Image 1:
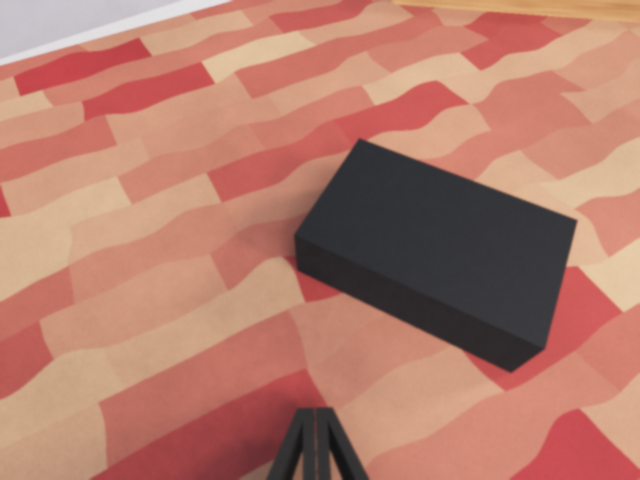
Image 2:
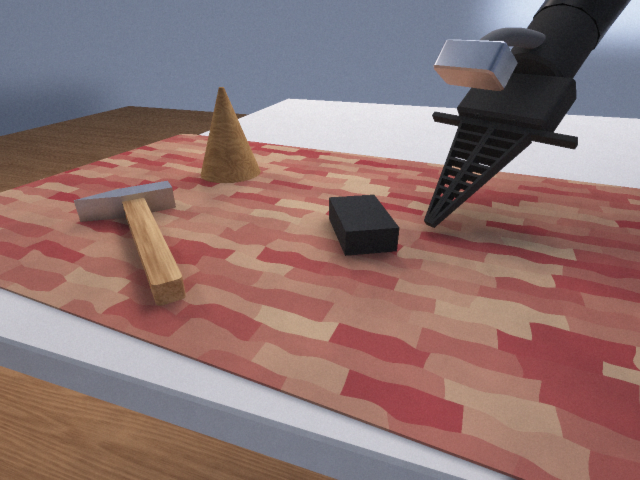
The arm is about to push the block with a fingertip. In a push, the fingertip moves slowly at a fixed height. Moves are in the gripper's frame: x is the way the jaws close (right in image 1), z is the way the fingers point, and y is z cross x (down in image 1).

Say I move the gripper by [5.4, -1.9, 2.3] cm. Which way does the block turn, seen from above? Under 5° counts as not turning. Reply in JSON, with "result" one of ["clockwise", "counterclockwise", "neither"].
{"result": "counterclockwise"}
